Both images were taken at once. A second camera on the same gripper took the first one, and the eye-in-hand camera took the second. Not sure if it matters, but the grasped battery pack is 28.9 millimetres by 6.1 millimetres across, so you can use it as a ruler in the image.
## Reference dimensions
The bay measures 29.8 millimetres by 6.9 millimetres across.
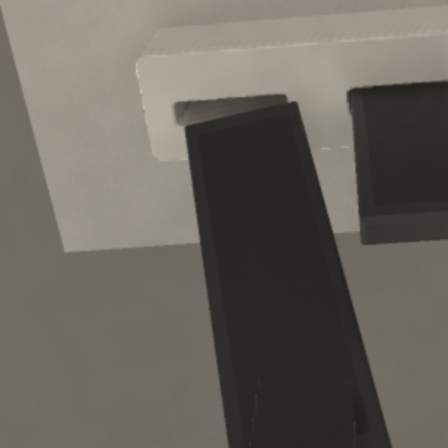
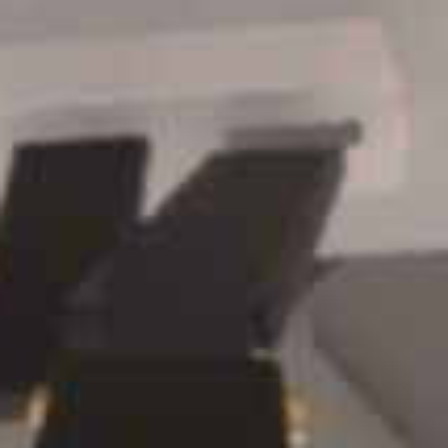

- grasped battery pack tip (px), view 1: [242, 117]
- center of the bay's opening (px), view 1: [231, 111]
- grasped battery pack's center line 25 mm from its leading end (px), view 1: [258, 196]
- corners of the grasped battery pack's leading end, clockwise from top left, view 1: [187, 124], [293, 100], [295, 111], [191, 135]
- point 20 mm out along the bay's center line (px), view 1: [221, 143]
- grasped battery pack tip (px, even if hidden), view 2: [278, 162]
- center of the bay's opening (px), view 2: [292, 139]
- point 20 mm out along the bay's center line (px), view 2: [299, 203]
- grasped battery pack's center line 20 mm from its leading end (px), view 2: [261, 187]
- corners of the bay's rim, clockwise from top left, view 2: [222, 131], [361, 121], [362, 148], [224, 157]
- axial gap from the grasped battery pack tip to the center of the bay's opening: 6.5 mm
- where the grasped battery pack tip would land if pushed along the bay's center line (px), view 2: [276, 142]
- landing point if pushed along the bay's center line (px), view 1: [244, 108]

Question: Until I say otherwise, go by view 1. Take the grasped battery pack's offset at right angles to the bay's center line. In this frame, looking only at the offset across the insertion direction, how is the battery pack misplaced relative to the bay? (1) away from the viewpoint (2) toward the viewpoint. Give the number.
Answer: 2

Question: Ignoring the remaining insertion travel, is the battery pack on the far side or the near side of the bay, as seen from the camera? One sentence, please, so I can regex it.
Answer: It is on the near side.

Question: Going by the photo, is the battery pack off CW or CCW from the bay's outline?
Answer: It's off 3° CCW.

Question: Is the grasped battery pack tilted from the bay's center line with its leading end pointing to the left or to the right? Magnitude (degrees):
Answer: 19° left

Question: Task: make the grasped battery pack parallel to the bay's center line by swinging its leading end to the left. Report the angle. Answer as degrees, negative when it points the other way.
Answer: -19

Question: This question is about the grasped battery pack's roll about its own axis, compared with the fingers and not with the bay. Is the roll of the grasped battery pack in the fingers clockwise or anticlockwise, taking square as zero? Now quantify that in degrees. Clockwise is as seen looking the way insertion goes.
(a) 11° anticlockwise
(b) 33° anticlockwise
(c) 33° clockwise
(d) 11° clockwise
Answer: a

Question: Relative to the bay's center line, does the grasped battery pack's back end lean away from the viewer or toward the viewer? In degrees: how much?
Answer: 20° away

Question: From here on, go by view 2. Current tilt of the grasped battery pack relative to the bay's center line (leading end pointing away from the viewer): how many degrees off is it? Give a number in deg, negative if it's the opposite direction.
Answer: 26

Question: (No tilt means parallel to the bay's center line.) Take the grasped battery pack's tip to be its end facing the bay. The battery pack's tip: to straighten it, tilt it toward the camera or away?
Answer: Toward, by 26°.

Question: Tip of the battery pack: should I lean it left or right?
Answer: Left.
